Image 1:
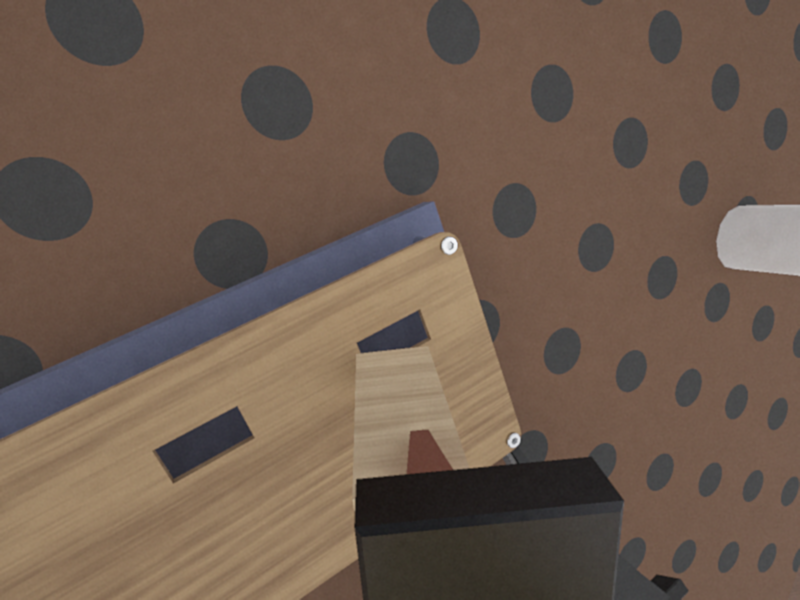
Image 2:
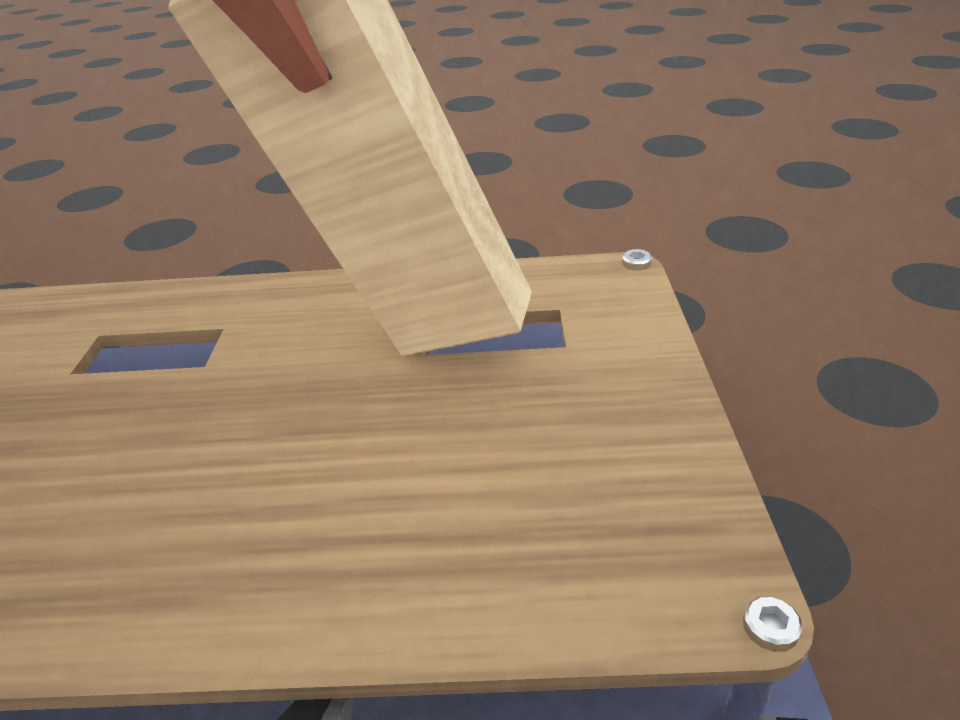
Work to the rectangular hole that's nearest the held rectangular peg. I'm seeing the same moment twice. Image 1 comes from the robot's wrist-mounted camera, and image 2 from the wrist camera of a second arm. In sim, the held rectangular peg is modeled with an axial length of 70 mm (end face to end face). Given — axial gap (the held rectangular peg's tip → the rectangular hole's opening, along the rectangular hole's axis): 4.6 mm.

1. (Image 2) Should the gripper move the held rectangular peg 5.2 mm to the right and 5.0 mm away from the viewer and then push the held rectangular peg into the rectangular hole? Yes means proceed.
No. Tilt the held rectangular peg's back end 21° to the right, pivoting on its tip. Turn it 15° anticlockwise, as seen from its back end. Then make that move, and slide it straight in.
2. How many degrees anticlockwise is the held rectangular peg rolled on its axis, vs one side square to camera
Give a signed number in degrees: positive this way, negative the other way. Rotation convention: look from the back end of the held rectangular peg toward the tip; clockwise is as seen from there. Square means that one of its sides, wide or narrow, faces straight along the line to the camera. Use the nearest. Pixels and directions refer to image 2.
-32
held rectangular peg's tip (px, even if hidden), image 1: (393, 363)
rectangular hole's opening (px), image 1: (395, 341)
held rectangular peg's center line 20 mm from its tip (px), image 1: (397, 392)
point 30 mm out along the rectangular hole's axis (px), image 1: (434, 365)
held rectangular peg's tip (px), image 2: (468, 328)
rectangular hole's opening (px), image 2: (495, 331)
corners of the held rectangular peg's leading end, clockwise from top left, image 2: (424, 324), (527, 301), (518, 332), (411, 355)
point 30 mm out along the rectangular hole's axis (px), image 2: (486, 192)
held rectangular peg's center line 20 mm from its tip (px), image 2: (420, 244)
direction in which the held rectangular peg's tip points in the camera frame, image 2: [0.42, 0.72, 0.56]
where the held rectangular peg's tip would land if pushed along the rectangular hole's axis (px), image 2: (470, 348)
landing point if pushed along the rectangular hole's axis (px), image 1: (388, 359)
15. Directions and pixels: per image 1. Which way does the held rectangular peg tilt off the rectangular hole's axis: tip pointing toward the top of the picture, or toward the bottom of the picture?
up
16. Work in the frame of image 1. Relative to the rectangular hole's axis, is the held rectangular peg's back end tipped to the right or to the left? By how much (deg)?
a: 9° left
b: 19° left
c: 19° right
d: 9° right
b
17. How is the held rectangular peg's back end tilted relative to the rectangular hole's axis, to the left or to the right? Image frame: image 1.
left
